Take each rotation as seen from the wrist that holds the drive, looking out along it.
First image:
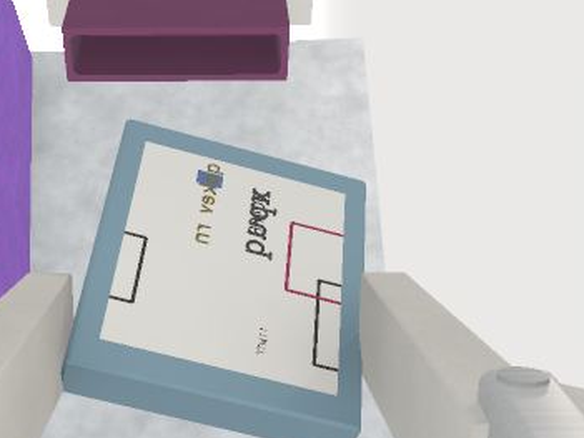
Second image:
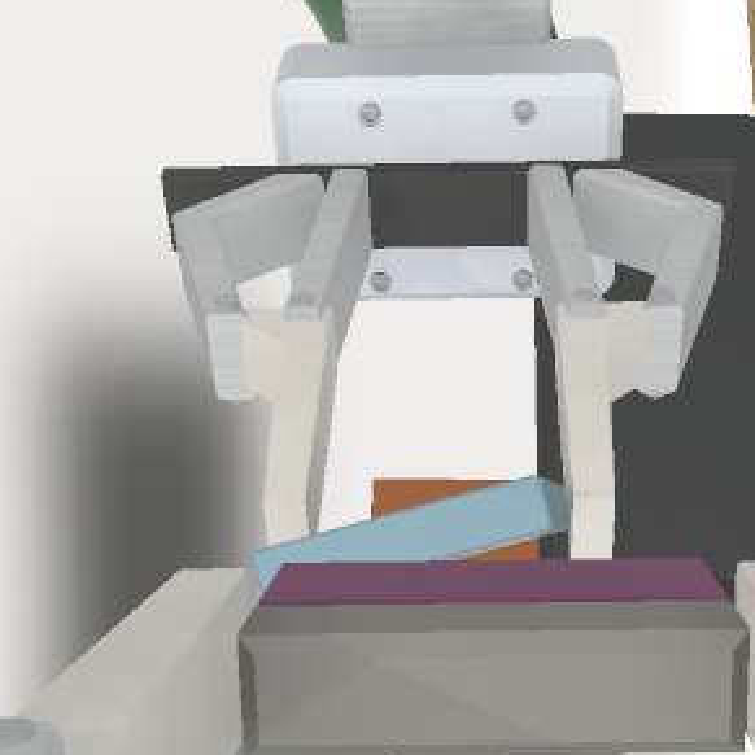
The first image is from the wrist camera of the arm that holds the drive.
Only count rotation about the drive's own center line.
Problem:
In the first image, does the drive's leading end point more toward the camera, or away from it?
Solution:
away
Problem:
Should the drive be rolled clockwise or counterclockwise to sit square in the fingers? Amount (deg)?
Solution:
14° counterclockwise
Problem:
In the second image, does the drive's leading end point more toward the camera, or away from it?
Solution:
toward
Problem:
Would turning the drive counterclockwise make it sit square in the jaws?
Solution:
yes
